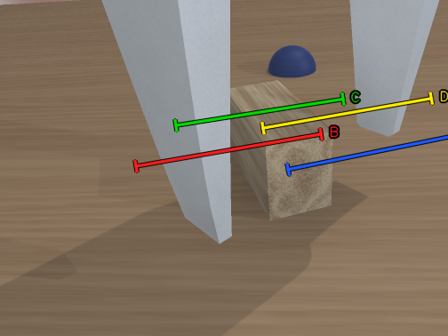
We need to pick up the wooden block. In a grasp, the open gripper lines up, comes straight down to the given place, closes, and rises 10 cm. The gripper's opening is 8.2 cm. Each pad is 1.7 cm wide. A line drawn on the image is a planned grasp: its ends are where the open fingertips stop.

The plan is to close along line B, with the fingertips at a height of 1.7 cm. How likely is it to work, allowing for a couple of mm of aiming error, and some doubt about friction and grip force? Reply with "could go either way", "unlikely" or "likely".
likely
